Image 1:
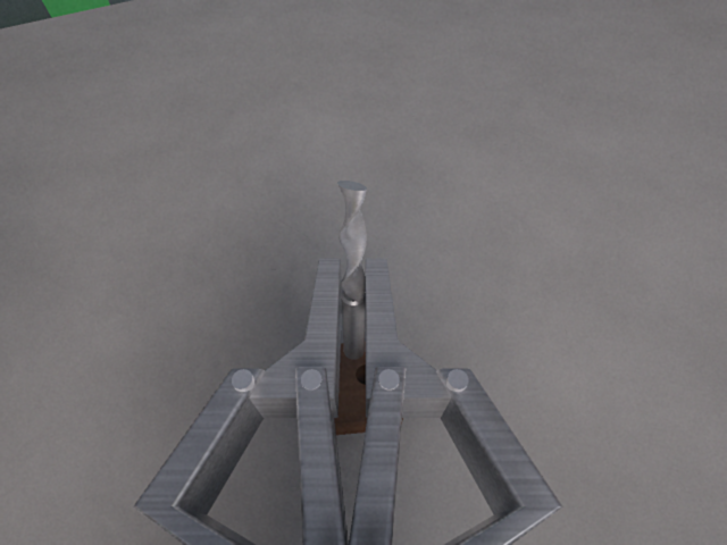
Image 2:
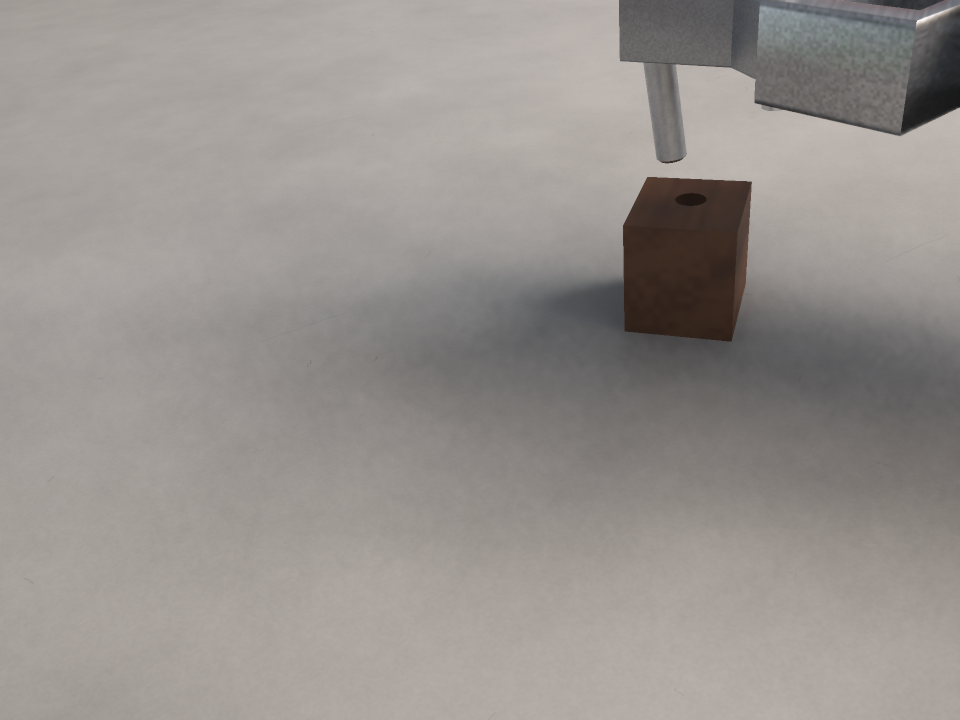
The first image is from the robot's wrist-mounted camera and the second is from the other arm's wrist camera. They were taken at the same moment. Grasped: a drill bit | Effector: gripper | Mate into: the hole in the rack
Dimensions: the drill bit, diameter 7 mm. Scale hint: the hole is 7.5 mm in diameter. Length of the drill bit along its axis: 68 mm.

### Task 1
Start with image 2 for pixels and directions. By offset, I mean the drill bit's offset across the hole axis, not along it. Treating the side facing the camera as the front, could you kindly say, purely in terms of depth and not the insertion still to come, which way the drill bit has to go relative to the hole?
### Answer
Toward the back
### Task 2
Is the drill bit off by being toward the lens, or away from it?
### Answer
Toward the lens, 3 mm.
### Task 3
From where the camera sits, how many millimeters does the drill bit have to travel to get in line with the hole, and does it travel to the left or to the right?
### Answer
5 mm, to the right
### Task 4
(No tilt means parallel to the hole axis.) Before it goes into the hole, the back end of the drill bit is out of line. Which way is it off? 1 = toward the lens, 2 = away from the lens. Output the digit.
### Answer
2
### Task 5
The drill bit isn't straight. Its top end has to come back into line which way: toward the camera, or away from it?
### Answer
toward
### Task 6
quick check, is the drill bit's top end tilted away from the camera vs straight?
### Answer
yes
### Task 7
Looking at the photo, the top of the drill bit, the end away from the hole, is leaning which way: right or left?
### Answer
left
